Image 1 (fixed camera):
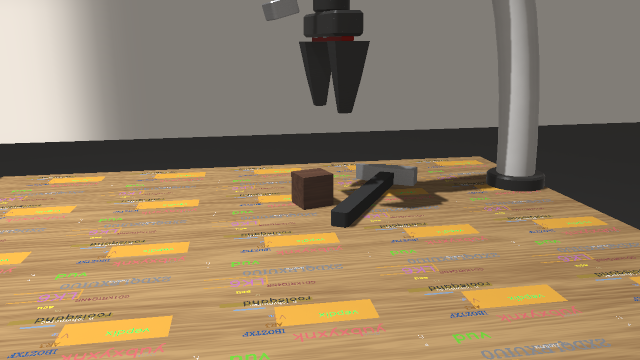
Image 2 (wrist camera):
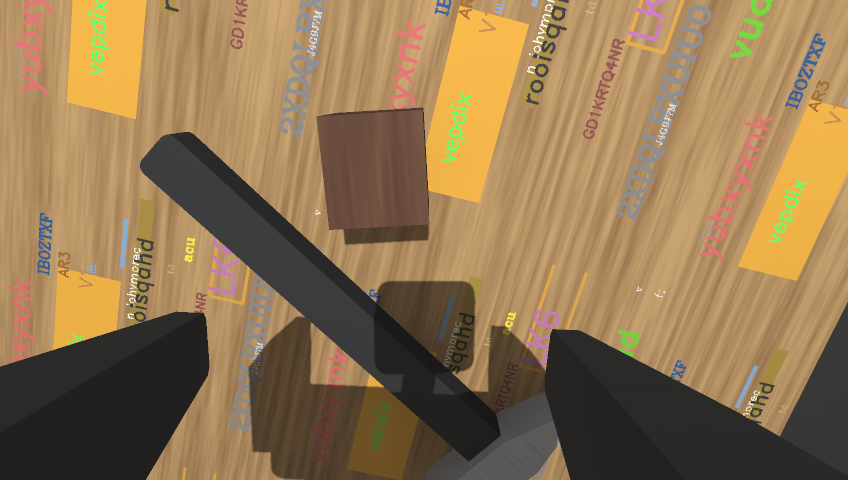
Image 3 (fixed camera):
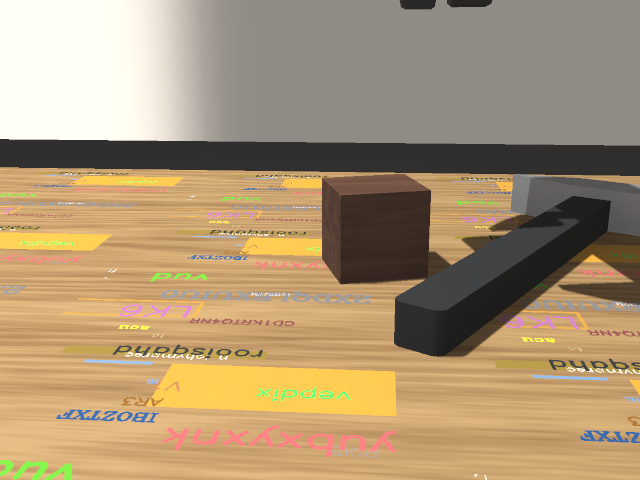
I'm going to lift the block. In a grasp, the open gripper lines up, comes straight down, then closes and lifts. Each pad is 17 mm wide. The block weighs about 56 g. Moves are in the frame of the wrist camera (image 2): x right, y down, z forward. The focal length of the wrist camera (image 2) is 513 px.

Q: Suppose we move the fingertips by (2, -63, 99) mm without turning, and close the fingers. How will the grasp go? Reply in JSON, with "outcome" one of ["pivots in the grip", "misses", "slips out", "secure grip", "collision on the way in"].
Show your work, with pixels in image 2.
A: Open fingertips: (303, 160) and (500, 169)
Their height above the table: 23 mm
Way in: clear.
The fingers overlap it by 24 mm from their tips.
Width at the pads: 42 mm
Once gripped, the pads press on it head-on.
Weight: about 56 g
Center of mass: (379, 164), 1 mm horizontally from the middle of where it's gripped
The pads can hold that.
Answer: {"outcome": "secure grip"}
